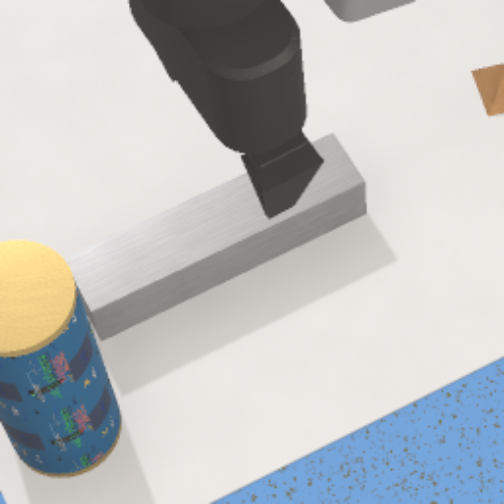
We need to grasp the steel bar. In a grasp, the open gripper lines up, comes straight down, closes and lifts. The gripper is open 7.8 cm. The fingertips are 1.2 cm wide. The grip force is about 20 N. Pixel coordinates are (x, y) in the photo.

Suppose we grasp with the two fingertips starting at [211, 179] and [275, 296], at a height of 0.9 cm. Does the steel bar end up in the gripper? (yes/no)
yes
